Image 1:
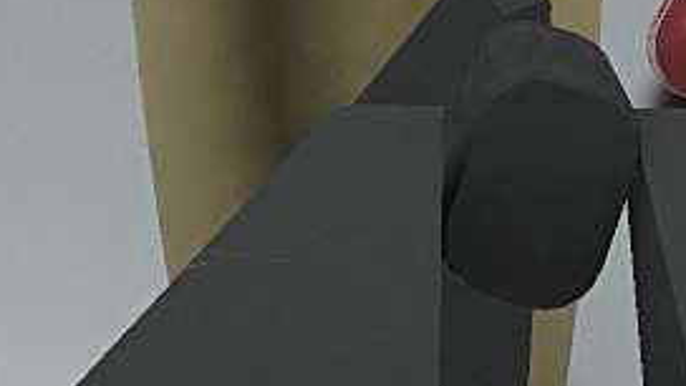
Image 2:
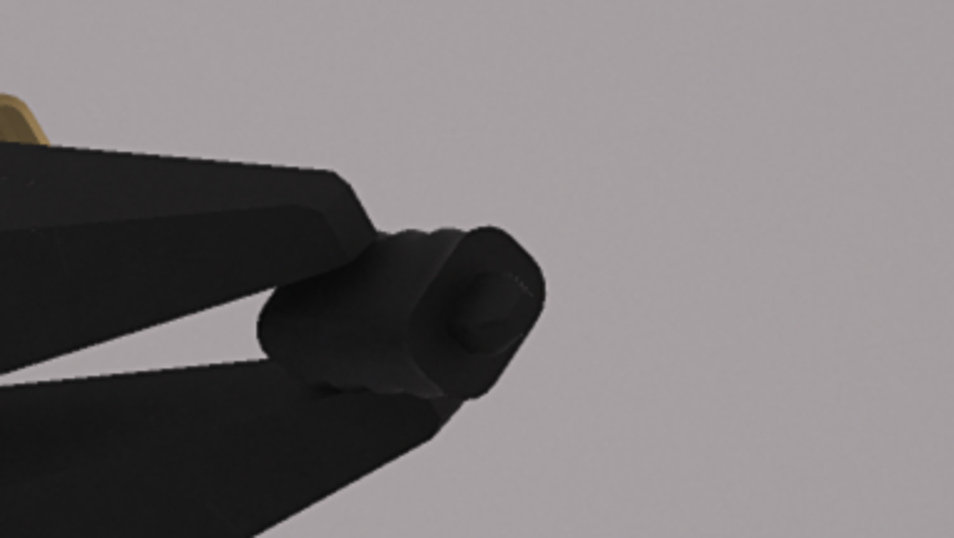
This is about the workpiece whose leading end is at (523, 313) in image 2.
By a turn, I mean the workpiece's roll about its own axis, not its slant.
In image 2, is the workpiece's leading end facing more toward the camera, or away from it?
toward
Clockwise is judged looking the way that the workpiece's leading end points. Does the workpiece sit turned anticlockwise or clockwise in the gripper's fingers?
clockwise
